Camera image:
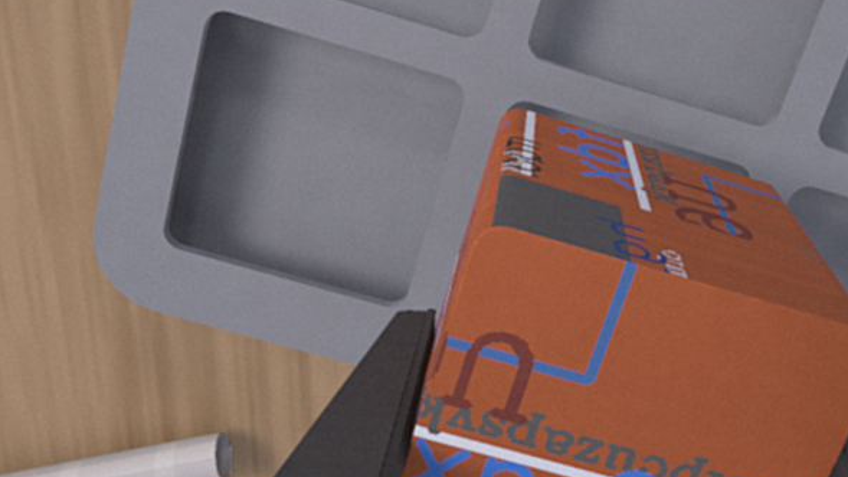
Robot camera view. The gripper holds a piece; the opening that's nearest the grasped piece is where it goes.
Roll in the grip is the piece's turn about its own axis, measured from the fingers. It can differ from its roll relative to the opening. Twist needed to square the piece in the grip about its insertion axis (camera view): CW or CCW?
CCW
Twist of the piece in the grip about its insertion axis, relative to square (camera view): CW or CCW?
CW
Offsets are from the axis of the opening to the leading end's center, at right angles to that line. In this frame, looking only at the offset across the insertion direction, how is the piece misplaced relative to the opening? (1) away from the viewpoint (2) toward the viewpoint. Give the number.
2
